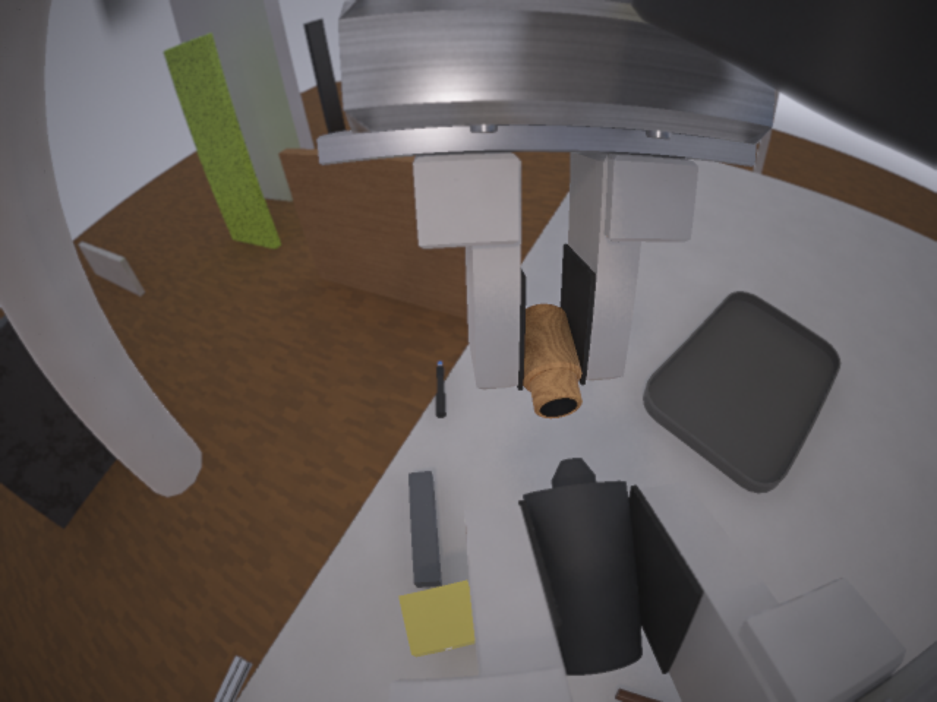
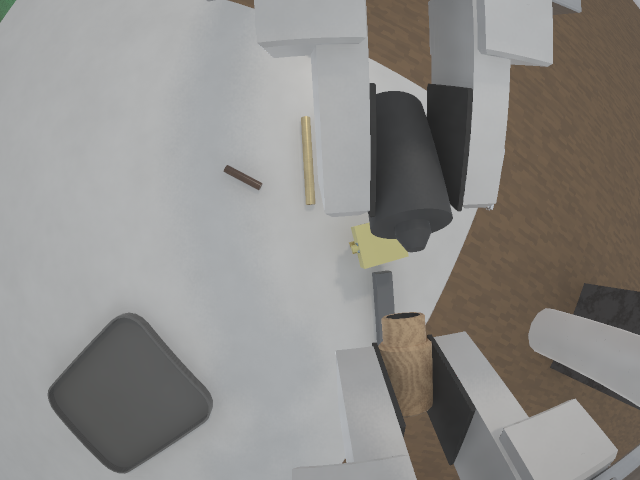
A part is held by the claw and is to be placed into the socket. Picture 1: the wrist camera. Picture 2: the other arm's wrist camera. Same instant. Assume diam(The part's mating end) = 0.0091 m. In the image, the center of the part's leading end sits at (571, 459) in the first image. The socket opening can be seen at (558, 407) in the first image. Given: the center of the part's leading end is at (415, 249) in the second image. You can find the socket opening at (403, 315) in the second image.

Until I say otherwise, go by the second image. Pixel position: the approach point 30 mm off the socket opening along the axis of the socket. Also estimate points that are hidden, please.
(392, 206)
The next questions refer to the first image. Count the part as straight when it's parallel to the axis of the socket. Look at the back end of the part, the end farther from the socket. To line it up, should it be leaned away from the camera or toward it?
Toward it
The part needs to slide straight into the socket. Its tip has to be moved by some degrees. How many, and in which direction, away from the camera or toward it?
11 degrees, away from the camera.
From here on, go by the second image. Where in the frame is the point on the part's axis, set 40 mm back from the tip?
(390, 119)
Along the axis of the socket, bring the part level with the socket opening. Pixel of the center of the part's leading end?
(421, 319)
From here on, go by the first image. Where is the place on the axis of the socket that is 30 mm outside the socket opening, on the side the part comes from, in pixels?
(582, 528)
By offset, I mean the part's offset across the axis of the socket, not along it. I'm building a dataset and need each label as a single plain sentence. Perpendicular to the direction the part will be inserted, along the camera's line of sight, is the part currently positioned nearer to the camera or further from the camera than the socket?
It is positioned nearer to the camera.
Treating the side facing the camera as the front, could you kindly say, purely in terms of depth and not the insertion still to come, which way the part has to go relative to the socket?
Toward the back
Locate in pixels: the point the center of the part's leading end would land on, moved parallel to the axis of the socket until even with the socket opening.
(556, 388)
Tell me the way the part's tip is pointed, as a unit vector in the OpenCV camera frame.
[-0.06, -0.91, 0.40]
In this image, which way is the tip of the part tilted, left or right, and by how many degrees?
Right, 4 degrees
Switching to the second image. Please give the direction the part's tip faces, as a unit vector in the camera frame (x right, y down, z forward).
[0.07, 0.95, -0.31]
